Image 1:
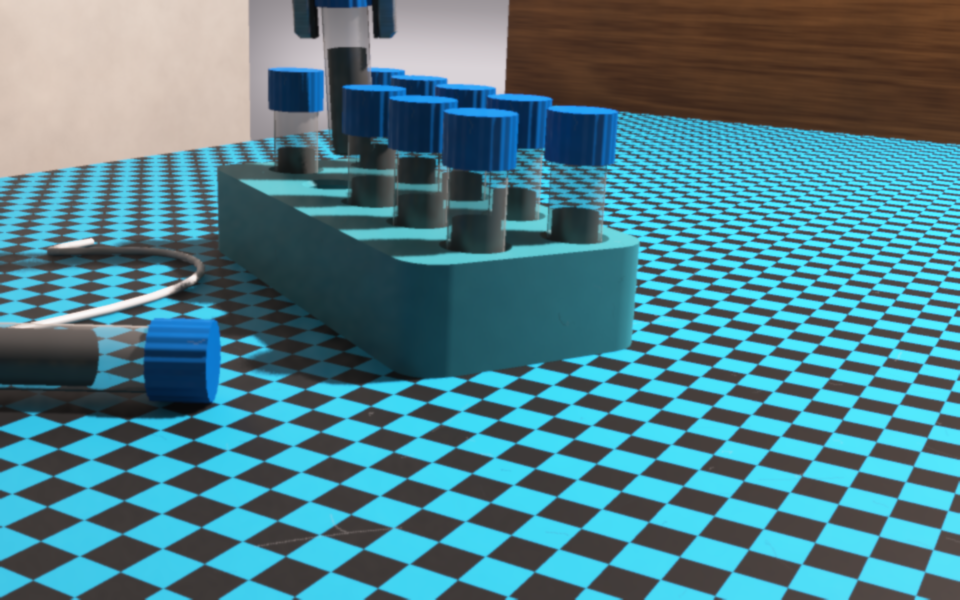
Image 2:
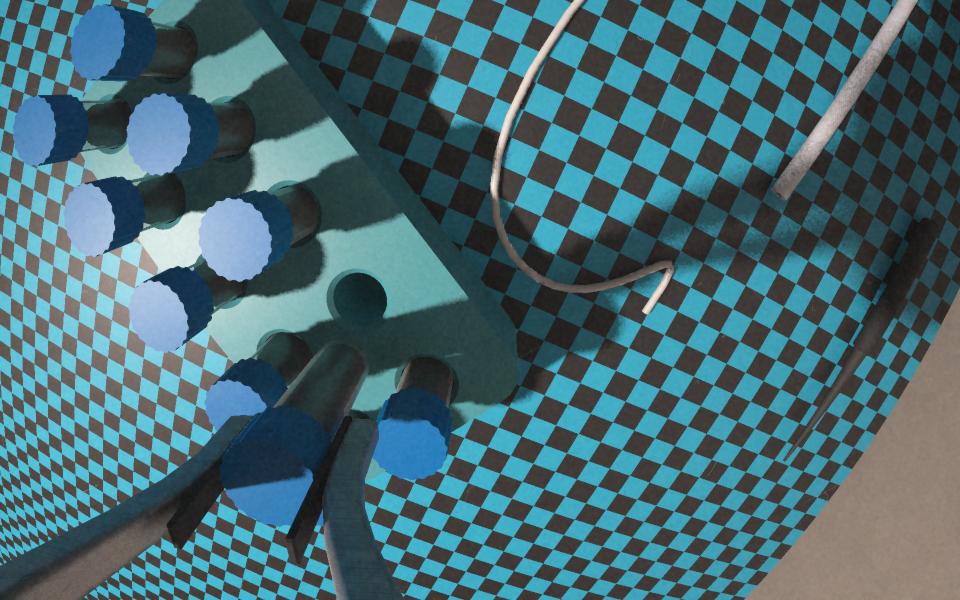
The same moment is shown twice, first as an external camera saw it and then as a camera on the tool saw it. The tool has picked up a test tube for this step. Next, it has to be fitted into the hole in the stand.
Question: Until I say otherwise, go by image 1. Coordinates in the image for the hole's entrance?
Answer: [331, 184]
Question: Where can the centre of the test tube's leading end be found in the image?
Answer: [352, 151]
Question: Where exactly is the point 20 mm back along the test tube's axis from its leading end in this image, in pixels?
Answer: [349, 90]
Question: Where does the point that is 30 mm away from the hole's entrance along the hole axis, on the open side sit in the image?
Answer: [332, 89]
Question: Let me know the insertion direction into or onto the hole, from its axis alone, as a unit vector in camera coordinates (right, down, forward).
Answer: [-0.04, 0.96, 0.27]
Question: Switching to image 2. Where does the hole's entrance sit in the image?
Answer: [358, 301]
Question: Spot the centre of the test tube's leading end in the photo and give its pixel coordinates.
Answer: [343, 363]
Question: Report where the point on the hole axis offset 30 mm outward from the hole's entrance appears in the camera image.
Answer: [325, 343]
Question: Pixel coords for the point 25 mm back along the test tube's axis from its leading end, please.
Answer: [318, 402]
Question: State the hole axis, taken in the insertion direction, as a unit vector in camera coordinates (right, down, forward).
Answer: [0.04, -0.31, 0.95]
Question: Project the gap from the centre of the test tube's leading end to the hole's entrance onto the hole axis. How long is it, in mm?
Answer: 8.6 mm
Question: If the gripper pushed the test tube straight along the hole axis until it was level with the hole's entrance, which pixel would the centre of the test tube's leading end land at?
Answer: [351, 351]
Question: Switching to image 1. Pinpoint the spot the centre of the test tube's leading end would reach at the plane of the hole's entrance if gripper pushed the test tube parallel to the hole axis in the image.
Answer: [351, 177]
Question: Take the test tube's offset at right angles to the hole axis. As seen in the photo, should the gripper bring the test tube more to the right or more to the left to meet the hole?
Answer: It should bring it more to the left.
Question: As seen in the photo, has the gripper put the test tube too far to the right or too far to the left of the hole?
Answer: It has put it too far to the right.
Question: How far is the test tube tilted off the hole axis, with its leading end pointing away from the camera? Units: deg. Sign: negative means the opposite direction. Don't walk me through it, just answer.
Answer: 3.4
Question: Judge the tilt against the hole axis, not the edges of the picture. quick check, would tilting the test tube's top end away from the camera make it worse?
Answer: no
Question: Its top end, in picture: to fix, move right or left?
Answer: right
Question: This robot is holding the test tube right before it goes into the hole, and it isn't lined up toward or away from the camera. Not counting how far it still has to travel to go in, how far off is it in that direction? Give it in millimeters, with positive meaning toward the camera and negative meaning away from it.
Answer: -13.8 mm
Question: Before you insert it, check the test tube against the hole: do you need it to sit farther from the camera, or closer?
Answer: Closer
